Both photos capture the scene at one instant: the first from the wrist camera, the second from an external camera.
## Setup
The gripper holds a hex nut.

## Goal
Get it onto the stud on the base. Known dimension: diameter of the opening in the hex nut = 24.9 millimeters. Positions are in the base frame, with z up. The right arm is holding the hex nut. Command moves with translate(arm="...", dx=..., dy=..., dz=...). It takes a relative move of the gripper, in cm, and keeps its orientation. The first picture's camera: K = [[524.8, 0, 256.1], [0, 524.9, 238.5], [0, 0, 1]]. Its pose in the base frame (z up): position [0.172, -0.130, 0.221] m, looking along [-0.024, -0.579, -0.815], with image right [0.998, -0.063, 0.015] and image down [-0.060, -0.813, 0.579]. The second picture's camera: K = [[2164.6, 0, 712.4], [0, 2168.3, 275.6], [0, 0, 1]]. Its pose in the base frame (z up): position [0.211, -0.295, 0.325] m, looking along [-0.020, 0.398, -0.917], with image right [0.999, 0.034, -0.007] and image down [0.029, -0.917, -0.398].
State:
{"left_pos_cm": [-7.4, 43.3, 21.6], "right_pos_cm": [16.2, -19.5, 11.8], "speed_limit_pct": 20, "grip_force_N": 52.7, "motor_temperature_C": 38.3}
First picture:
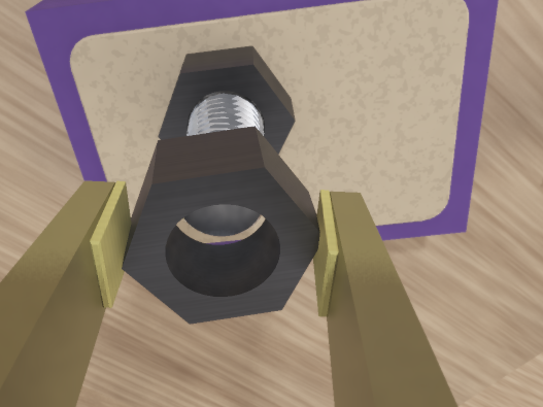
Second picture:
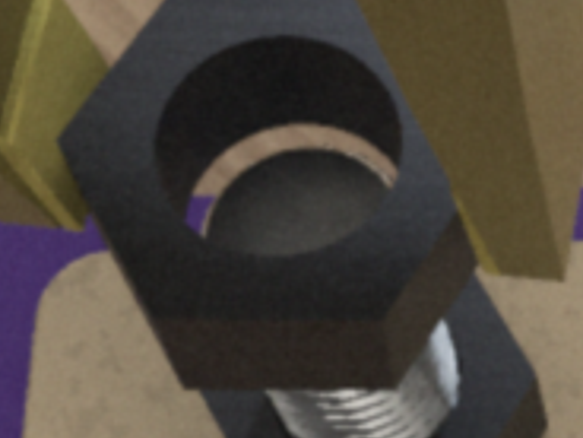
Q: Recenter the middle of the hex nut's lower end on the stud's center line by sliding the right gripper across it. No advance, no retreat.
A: translate(arm="right", dx=0.0, dy=0.0, dz=0.0)
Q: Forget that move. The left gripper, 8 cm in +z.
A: translate(arm="left", dx=0.0, dy=0.0, dz=8.0)
